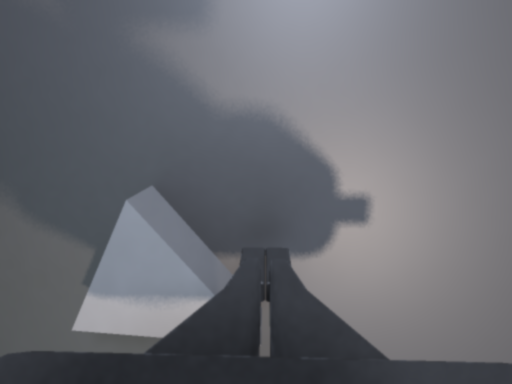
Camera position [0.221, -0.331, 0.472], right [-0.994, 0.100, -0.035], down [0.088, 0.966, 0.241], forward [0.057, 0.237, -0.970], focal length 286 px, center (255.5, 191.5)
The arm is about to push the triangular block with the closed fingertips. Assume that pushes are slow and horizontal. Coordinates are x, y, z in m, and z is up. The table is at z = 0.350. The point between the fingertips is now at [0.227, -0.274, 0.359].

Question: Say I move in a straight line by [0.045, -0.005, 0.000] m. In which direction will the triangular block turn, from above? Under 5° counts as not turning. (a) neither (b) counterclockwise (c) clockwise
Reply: b

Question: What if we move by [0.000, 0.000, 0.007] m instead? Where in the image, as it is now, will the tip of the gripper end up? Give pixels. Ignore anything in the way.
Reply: [265, 263]

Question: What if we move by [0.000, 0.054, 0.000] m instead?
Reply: [275, 358]

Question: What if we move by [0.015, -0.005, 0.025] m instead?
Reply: [221, 278]

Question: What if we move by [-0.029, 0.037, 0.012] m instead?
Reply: [341, 345]
